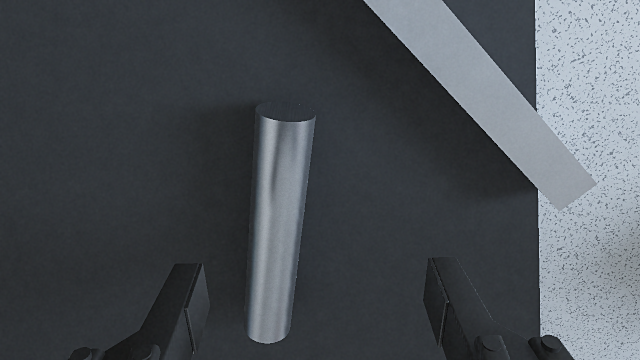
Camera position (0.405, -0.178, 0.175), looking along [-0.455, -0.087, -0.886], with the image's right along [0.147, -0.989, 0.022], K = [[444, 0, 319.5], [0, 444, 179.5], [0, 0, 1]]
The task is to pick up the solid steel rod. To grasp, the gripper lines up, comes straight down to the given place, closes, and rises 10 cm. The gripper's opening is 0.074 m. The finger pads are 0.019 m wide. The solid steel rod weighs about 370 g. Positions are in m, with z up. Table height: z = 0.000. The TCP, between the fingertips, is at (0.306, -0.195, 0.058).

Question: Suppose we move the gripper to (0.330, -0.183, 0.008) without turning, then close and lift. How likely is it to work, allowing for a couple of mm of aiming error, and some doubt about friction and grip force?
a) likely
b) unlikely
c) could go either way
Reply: a

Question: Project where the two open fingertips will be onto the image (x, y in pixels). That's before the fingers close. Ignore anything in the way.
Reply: (204, 155) and (384, 151)

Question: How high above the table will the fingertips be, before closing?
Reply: 0.008 m
